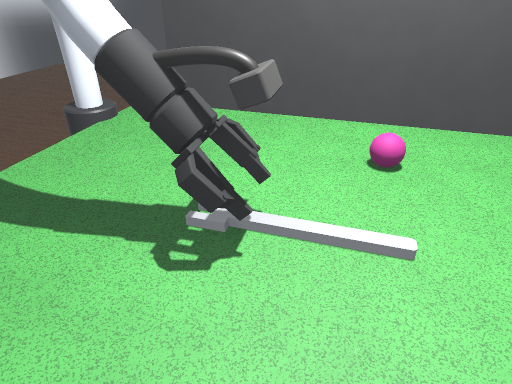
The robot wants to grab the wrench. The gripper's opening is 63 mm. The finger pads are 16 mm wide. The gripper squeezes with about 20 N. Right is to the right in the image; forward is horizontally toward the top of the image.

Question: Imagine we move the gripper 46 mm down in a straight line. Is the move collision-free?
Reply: No
